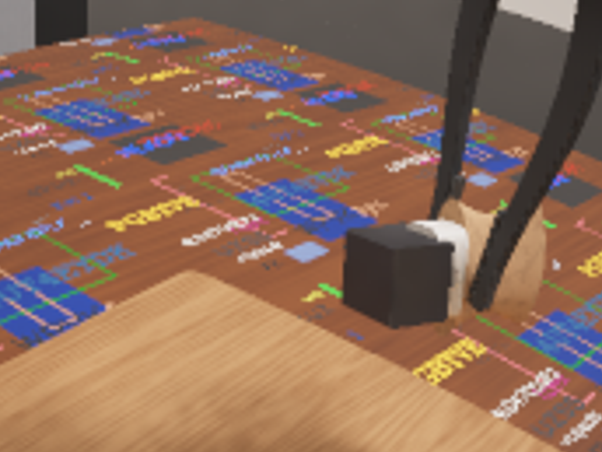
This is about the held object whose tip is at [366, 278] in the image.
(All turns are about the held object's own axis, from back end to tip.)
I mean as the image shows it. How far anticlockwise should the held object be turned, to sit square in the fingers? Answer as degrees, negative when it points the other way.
-17

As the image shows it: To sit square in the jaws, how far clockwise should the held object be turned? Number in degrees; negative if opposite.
17
